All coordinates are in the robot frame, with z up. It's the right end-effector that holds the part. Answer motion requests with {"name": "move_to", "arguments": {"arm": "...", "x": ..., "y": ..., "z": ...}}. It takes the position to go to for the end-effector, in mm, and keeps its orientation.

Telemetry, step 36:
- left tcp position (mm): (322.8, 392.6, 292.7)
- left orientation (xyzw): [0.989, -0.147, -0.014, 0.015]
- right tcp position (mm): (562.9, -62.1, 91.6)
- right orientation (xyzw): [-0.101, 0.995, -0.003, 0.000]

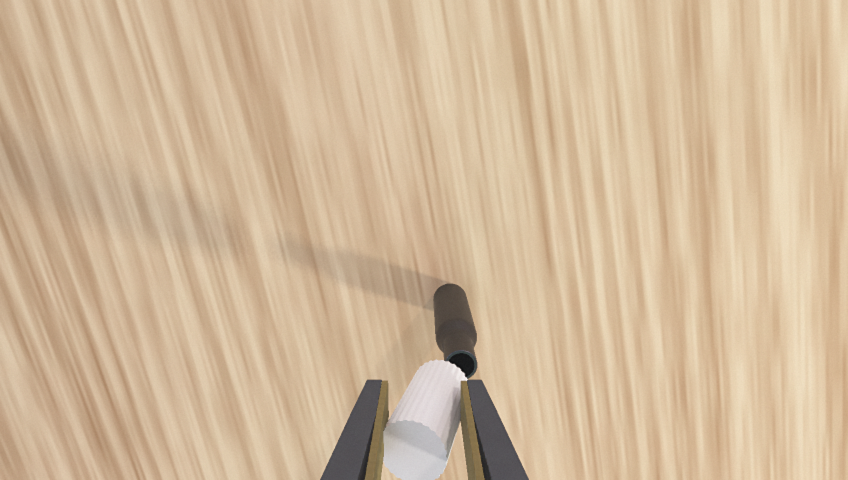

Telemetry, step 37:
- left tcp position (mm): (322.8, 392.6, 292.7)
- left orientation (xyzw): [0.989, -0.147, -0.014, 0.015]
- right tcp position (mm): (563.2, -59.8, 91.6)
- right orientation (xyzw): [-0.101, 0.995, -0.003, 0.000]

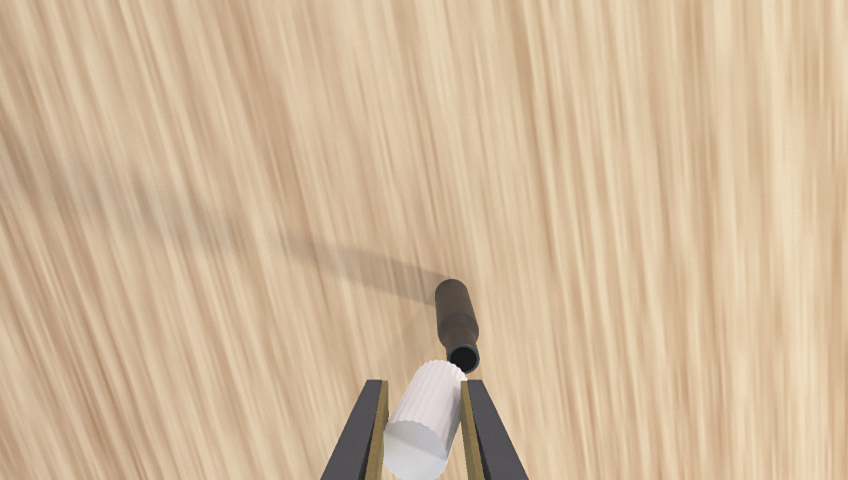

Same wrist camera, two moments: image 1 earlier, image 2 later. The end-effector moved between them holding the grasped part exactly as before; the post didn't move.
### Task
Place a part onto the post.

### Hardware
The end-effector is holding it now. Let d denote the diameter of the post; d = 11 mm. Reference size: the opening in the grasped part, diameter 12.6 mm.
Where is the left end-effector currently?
(322.8, 392.6, 292.7)

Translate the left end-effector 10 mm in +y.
{"name": "move_to", "arguments": {"arm": "left", "x": 322.8, "y": 402.6, "z": 292.7}}

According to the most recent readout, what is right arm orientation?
[-0.101, 0.995, -0.003, 0.000]

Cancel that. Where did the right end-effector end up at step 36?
(562.9, -62.1, 91.6)
